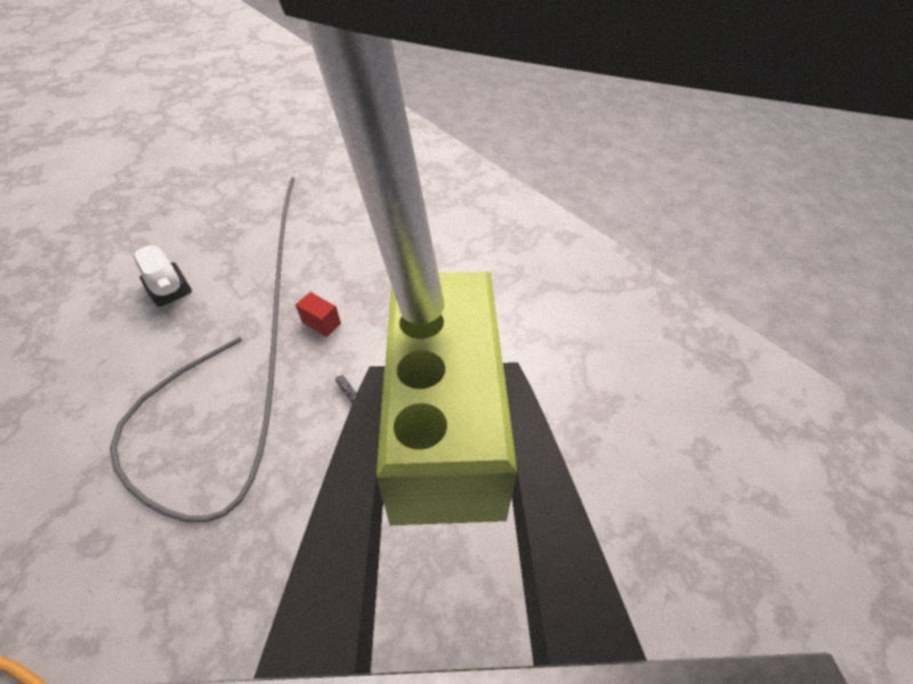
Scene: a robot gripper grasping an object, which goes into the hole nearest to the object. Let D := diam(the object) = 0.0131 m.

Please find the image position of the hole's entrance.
(421, 322)
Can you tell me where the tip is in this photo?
(422, 305)
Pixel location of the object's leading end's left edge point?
(399, 309)
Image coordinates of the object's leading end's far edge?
(420, 288)
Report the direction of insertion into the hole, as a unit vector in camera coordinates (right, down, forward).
[0.00, 0.66, 0.75]
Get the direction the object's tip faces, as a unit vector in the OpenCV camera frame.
[0.11, 0.56, 0.82]
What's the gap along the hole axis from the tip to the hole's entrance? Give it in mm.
9.4 mm
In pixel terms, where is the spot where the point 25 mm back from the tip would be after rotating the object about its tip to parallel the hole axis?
(417, 233)
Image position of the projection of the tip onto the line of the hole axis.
(420, 299)
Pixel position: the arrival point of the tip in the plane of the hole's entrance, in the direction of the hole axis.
(423, 327)
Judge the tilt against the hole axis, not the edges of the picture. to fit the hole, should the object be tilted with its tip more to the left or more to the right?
left
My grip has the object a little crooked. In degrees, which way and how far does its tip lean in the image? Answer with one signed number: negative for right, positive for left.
-7°
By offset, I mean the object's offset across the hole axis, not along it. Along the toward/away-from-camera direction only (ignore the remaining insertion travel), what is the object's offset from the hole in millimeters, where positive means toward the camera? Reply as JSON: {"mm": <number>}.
{"mm": 2.5}
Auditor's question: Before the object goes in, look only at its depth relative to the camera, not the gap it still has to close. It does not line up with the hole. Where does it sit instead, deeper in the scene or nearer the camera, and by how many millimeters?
Nearer the camera, 2.5 mm
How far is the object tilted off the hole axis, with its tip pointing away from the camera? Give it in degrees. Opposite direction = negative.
7
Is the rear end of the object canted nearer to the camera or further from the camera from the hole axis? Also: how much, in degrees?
7 deg nearer
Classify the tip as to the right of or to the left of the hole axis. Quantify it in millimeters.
0.5 mm right
